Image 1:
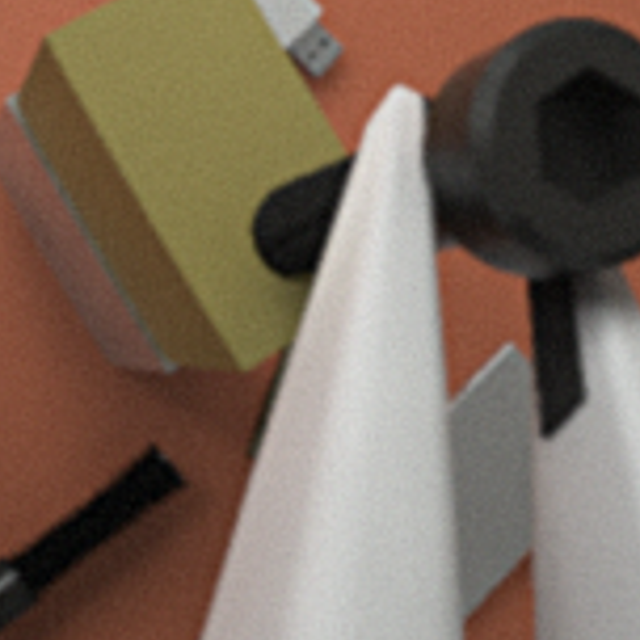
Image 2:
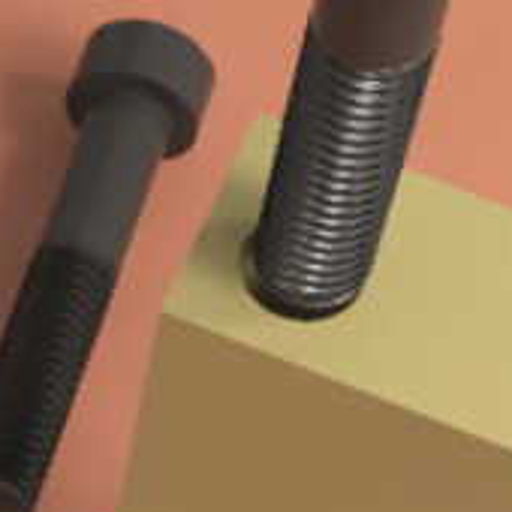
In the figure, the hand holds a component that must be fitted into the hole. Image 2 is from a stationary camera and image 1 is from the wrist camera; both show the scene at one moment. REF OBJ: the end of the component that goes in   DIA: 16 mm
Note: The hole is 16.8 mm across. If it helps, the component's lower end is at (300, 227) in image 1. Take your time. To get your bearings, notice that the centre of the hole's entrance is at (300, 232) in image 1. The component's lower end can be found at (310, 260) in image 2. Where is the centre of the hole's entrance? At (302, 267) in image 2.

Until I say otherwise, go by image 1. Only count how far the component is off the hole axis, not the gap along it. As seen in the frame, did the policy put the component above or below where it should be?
Above
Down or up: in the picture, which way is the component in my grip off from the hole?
up
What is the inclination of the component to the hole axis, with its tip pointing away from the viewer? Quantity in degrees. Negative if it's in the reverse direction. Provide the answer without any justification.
0.2
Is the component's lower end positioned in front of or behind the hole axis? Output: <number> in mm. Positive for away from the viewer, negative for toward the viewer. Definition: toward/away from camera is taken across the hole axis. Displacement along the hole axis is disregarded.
-0.4
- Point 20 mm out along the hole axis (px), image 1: (338, 221)
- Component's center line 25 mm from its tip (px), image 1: (349, 213)
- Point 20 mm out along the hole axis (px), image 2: (326, 178)
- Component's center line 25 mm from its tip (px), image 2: (341, 146)
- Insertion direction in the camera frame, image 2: [0.00, 0.42, 0.91]
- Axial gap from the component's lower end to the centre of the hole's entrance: 1.9 mm
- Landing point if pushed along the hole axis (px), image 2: (308, 268)
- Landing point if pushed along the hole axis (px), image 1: (297, 228)
